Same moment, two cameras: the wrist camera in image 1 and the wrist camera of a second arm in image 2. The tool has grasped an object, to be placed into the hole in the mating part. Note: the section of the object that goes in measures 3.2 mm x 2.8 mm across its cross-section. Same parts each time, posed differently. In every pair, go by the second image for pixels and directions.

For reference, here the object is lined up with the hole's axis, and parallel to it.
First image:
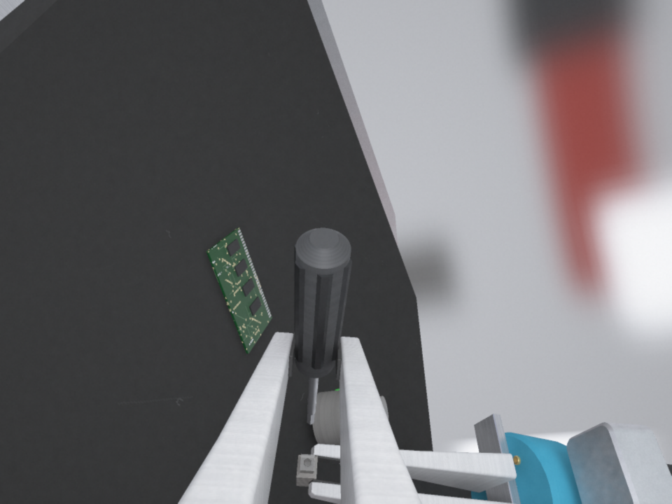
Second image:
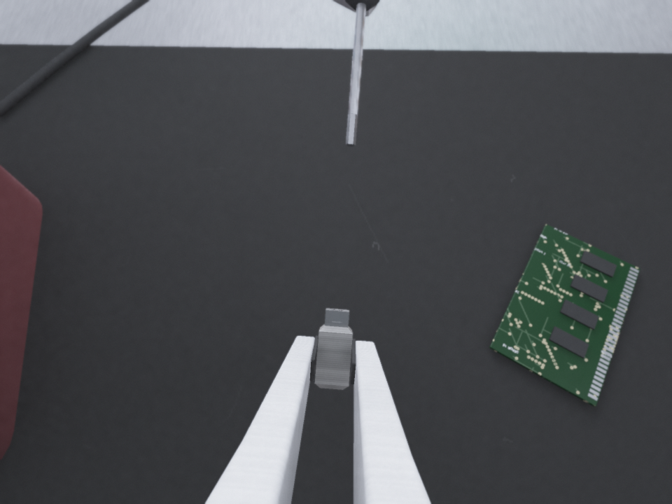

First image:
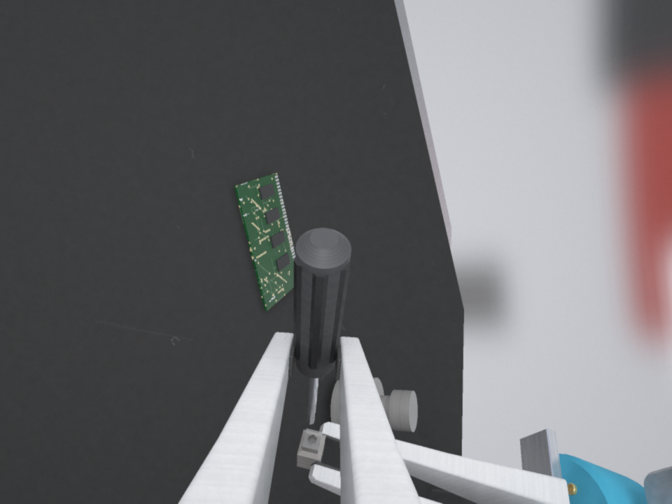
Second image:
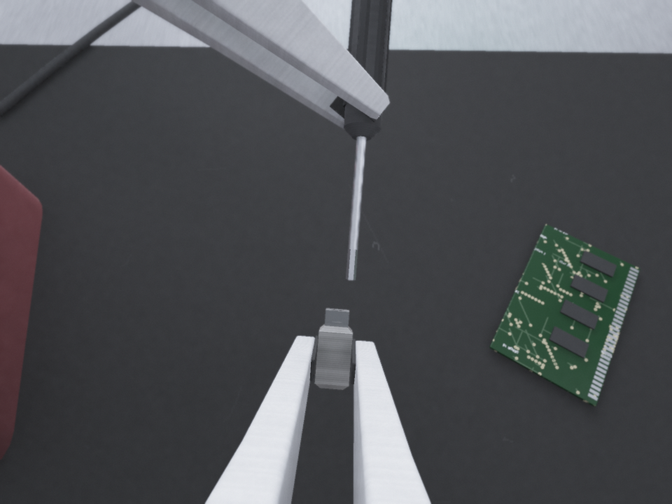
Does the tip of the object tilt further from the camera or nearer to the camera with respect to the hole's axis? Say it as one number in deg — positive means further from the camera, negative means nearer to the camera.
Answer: 0

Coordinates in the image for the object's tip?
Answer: [350, 280]

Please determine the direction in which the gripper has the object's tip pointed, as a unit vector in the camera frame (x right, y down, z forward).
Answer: [-0.08, 1.00, -0.05]

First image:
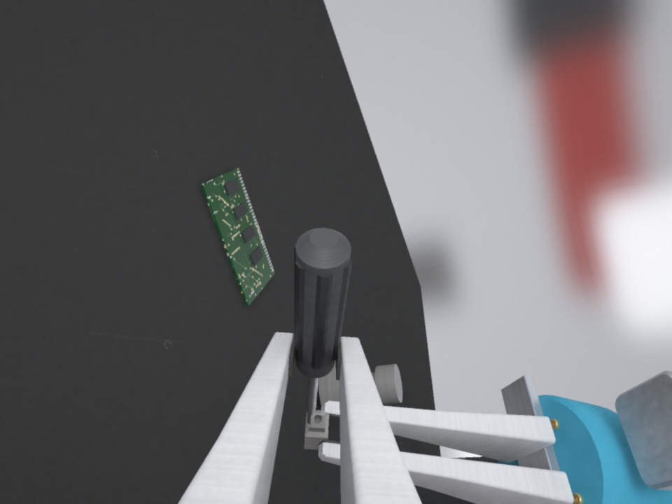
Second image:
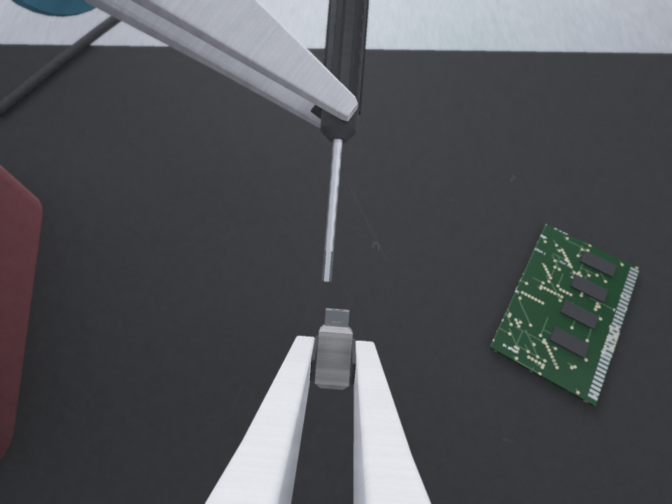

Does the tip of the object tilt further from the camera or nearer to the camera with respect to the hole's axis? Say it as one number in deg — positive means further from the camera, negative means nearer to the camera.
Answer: 0

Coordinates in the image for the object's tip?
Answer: [326, 281]

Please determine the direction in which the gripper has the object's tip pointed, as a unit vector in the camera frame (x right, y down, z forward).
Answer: [-0.08, 1.00, -0.05]

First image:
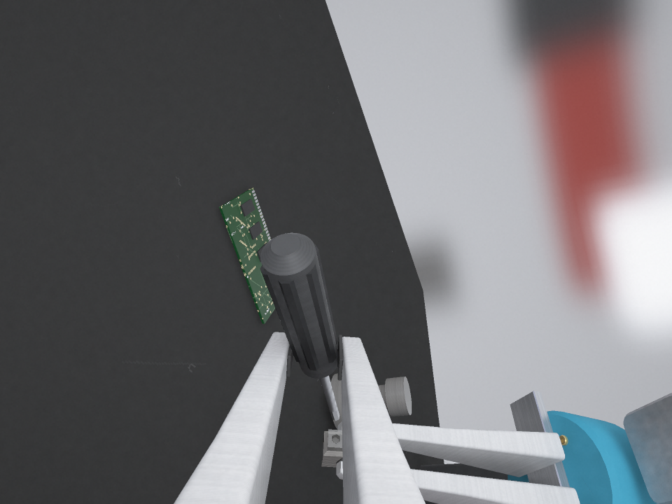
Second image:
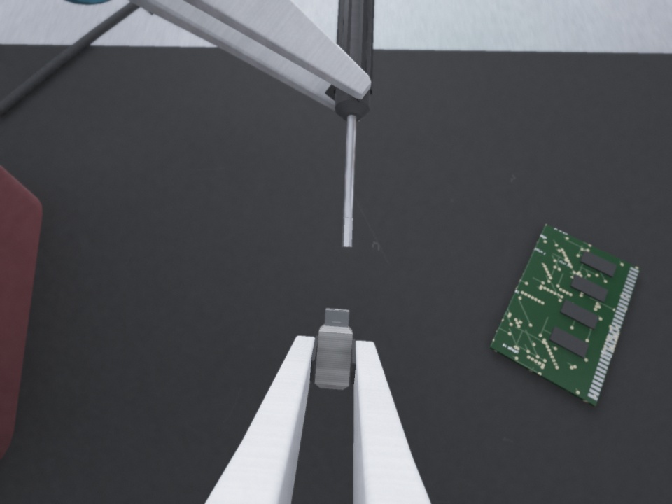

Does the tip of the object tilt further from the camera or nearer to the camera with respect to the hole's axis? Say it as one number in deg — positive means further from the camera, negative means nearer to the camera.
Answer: -10

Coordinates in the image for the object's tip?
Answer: [346, 247]

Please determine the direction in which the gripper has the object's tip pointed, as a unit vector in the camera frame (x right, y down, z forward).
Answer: [-0.04, 0.97, -0.23]
